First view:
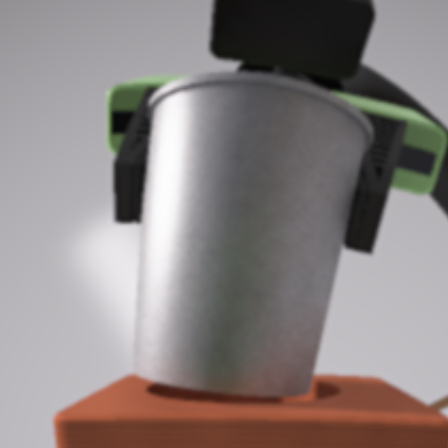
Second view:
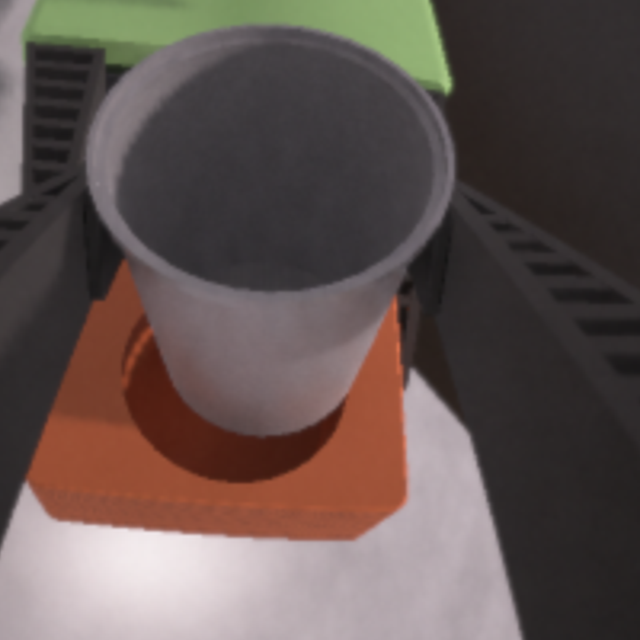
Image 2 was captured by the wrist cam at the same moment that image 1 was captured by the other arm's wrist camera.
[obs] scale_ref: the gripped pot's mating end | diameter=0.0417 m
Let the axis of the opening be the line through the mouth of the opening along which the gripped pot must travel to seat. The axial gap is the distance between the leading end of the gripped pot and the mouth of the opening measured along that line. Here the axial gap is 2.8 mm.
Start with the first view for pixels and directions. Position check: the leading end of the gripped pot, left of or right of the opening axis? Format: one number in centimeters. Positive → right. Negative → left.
-0.5
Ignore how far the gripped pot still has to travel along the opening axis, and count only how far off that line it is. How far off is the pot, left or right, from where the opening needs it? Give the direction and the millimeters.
5 mm left
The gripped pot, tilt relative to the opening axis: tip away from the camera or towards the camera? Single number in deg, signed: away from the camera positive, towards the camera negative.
0.5
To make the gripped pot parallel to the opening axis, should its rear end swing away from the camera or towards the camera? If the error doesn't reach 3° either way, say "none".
none
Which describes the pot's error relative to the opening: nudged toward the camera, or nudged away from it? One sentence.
It's nudged toward the camera.
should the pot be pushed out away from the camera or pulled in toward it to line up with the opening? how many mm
pushed out away from the camera, 6 mm
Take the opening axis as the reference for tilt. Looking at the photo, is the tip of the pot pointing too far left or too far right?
It's pointing too far left.
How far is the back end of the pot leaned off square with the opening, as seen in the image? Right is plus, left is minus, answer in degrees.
7.3°
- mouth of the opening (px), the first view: (243, 385)
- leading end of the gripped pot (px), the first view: (221, 377)
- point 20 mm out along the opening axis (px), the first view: (244, 305)
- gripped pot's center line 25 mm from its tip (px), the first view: (236, 272)
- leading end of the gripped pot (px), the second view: (262, 342)
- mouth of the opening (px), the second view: (236, 372)
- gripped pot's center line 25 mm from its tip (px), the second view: (265, 281)
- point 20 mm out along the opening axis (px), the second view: (248, 330)
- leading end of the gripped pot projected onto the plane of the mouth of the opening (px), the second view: (260, 348)
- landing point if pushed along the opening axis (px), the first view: (221, 389)
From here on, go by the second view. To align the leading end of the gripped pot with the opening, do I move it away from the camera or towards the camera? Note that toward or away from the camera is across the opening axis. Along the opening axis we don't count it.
towards
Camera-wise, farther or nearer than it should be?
Farther
